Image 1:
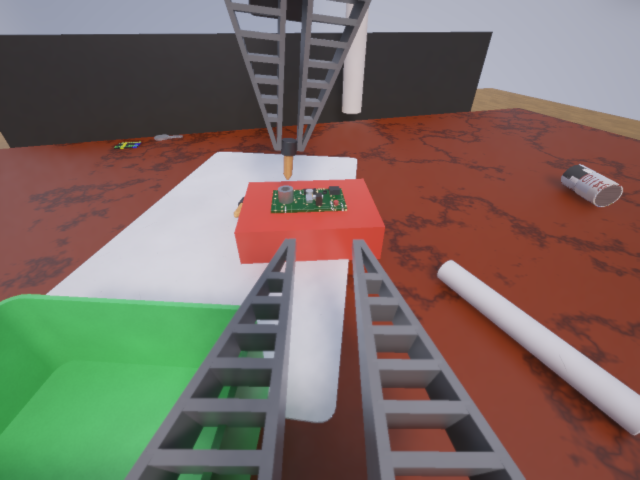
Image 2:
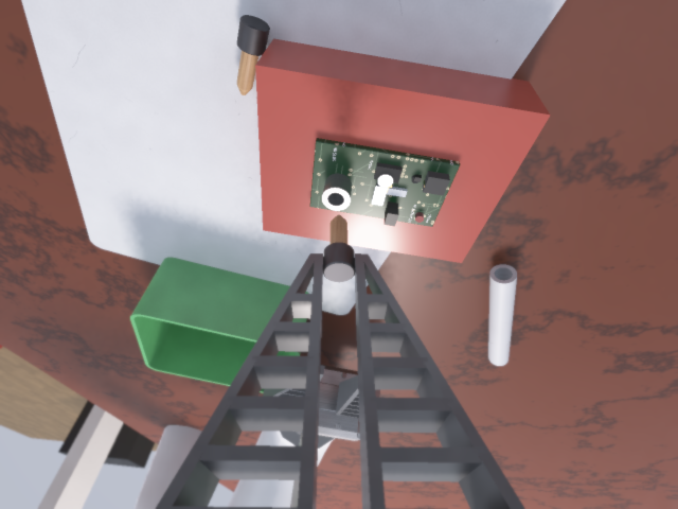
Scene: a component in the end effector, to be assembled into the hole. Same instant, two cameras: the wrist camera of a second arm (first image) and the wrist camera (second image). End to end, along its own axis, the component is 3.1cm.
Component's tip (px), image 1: (287, 179)
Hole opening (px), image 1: (285, 188)
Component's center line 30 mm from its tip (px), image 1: (289, 141)
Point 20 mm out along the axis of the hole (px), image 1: (283, 165)
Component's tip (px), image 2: (338, 216)
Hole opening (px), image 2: (336, 199)
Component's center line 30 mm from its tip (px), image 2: (339, 271)
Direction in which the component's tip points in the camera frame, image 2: [0.01, -0.74, 0.68]
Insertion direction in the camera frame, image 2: [0.11, -0.73, 0.67]
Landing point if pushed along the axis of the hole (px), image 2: (340, 203)
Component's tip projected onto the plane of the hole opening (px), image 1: (288, 189)
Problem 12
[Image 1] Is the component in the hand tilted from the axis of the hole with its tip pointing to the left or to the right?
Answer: Left
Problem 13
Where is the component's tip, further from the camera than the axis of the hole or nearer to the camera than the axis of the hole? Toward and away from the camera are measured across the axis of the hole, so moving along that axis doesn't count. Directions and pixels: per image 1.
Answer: Nearer
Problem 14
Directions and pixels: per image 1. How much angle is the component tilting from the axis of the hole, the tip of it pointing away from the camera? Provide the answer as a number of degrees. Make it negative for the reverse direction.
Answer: -1
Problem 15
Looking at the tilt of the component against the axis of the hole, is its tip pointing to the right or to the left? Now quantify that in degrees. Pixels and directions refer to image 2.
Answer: Left, 6°
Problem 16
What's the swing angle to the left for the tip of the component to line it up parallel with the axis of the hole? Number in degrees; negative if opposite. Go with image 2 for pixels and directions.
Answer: -6
